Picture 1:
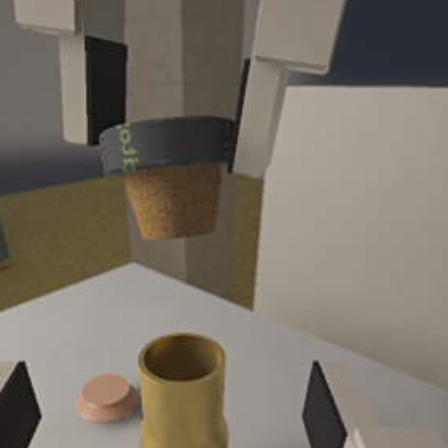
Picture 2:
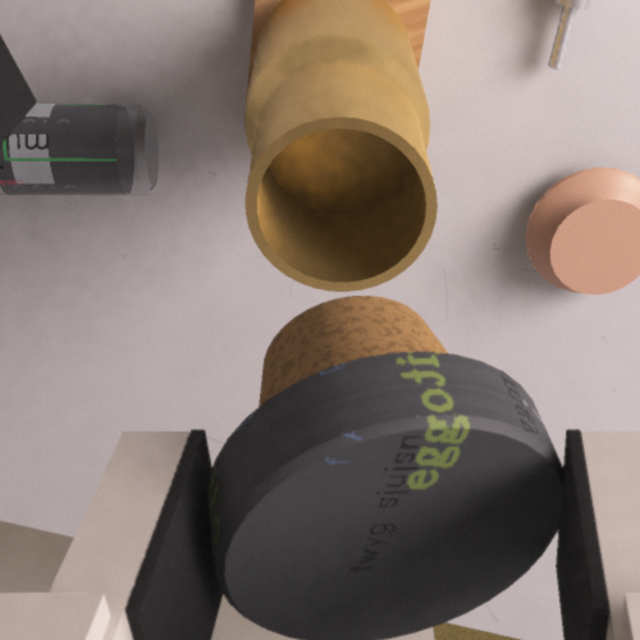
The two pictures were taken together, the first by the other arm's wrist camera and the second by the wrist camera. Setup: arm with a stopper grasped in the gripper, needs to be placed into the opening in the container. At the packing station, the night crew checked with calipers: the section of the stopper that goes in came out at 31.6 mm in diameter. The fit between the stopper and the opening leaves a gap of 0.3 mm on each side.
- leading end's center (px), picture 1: (179, 234)
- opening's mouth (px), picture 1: (182, 356)
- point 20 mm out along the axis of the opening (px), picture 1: (181, 315)
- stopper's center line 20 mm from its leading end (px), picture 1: (172, 172)
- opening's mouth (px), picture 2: (342, 208)
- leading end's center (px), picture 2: (349, 361)
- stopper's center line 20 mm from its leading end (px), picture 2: (378, 465)
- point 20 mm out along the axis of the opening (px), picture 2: (344, 257)
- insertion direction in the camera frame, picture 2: [-0.12, -0.53, 0.84]
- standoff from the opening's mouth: 52.7 mm
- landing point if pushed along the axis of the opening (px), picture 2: (342, 209)
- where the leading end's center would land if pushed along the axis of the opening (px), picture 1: (182, 356)

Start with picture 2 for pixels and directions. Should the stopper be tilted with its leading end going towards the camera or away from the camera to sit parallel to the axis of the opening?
away

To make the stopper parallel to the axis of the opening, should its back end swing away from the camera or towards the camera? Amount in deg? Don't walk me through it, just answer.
11° towards

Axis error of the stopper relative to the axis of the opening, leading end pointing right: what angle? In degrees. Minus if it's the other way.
-9
